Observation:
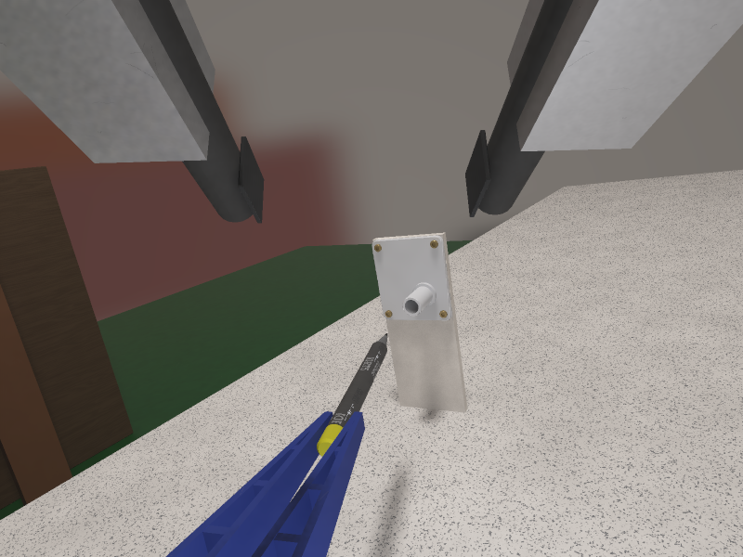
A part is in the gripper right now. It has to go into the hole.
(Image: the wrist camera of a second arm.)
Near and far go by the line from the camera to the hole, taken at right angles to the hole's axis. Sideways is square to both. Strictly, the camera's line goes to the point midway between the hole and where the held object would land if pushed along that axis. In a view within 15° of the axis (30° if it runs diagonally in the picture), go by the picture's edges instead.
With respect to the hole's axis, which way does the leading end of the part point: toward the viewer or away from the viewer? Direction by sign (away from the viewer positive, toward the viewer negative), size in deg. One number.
+10
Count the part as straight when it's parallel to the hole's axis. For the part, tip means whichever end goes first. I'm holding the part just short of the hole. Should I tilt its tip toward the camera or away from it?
Toward the camera.
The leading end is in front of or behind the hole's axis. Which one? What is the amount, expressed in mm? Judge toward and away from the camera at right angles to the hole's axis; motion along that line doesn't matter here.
0.0 mm
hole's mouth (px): (411, 306)
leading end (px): (387, 333)
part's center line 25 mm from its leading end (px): (378, 350)
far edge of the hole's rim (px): (407, 311)
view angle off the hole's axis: 30°
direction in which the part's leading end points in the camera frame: [0.23, -0.28, 0.93]
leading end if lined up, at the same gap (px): (385, 331)
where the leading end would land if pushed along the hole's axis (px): (413, 308)
